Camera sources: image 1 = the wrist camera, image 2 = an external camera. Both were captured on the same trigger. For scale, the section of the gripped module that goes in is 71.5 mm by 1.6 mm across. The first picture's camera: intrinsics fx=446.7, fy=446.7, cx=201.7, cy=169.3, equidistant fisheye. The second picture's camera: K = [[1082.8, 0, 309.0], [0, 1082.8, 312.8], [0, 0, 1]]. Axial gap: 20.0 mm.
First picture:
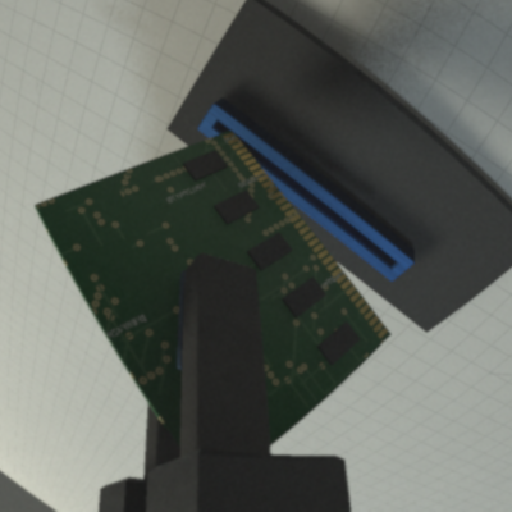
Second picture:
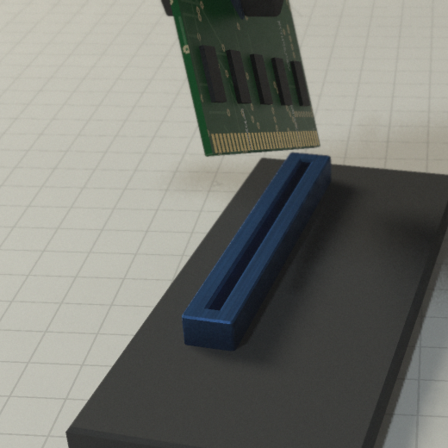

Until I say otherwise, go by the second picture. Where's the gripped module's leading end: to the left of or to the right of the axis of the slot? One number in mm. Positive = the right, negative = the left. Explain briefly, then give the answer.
Leading end at (271, 151), slot at (265, 225)
Gap along the axis ≈ 20.0 mm
Pushed straight in, it lands at (275, 231)
Its miss has a component of 9.2 px to the right
Scale that way ≈ 4.37 px/mm
Offset = 9.2 / 4.37 = 2.1 mm
So: +2.1
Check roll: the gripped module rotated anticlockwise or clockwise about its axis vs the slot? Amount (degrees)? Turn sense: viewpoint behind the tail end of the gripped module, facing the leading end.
anticlockwise, 1°
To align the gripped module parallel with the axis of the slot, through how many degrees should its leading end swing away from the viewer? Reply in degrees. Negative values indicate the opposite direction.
+27
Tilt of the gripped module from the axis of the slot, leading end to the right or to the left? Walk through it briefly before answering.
Leading end at (271, 151)
20 mm back along its center line: (250, 59)
If it were straight, that would be at (267, 62)
The difference has a component of 16.0 px to the left
At about 4.72 px/mm, that's 16.0 / 4.72 = 3.4 mm
Its tail end leans asin(3.4 / 20) = 10° that way, so its leading end points to the right
So: right
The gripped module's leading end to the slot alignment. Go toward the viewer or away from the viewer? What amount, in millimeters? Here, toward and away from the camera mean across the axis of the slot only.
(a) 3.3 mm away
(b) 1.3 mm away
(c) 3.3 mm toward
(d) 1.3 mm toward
a
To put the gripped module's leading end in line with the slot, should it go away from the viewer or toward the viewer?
away
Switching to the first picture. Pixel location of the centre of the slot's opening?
(309, 196)
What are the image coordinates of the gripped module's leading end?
(308, 228)
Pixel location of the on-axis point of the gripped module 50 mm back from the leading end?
(150, 323)
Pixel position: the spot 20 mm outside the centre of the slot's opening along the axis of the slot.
(294, 230)
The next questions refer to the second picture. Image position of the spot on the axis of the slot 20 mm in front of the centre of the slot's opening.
(261, 145)
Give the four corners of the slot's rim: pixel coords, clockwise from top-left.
(301, 160), (310, 161), (220, 307), (208, 305)
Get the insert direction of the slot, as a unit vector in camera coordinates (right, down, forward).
[0.02, 0.84, 0.54]
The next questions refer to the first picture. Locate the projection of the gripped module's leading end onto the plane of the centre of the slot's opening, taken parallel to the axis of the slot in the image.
(321, 195)
